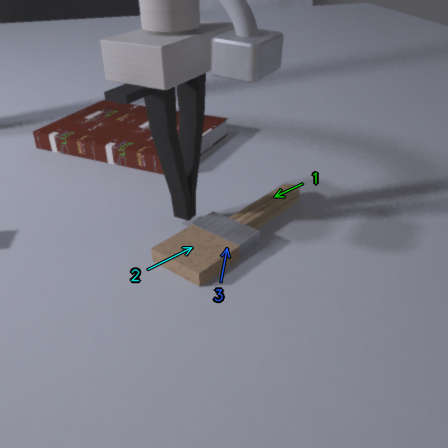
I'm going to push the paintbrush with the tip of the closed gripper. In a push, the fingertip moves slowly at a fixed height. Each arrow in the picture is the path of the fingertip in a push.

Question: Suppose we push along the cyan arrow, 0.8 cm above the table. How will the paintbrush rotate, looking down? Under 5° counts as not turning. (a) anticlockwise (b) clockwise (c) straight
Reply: c
